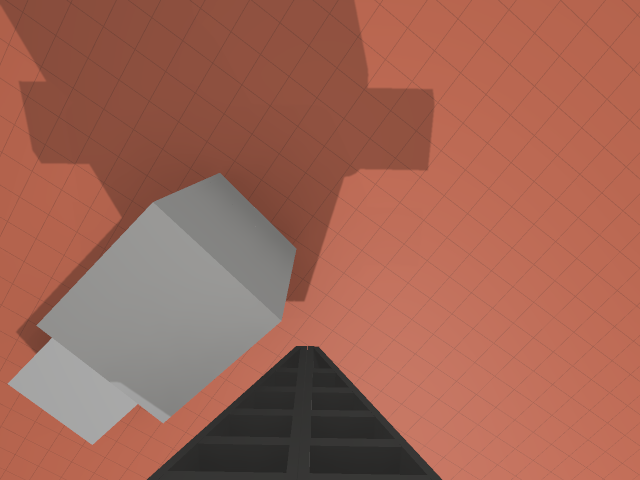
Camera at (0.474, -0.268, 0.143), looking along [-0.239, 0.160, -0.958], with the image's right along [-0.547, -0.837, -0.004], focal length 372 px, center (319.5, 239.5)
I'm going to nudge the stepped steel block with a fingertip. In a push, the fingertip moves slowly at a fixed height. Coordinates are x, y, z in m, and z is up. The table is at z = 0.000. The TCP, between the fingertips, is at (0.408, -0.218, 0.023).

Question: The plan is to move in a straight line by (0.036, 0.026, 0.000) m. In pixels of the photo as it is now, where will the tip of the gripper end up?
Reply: (192, 320)

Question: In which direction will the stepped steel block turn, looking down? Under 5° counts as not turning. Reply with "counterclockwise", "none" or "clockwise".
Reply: none

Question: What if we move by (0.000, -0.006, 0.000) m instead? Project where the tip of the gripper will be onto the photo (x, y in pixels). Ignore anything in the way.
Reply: (319, 349)

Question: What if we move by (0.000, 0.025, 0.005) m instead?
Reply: (251, 398)

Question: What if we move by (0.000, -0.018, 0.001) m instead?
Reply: (348, 337)

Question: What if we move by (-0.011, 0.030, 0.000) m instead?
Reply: (259, 414)
